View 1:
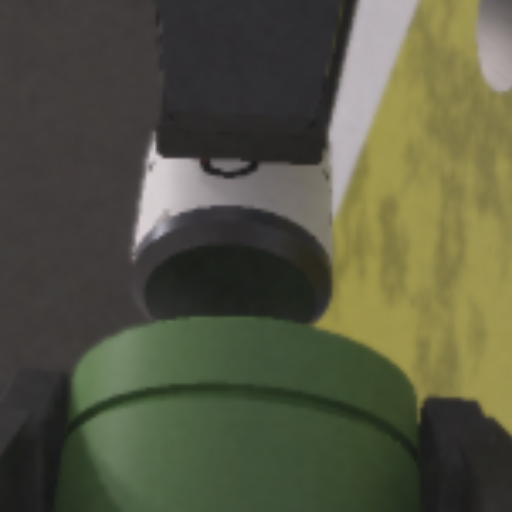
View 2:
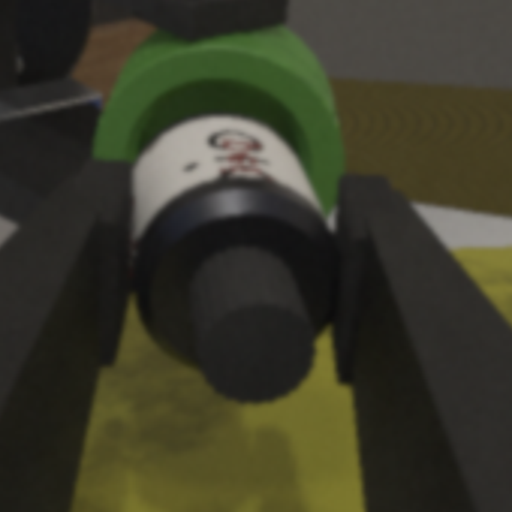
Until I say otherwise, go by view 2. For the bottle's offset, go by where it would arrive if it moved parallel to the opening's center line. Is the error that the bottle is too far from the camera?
No
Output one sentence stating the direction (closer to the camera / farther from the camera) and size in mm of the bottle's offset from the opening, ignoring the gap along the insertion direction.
The bottle is 2.4 mm closer to the camera.
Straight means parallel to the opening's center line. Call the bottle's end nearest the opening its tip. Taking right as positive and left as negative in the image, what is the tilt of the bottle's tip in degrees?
-9.1°
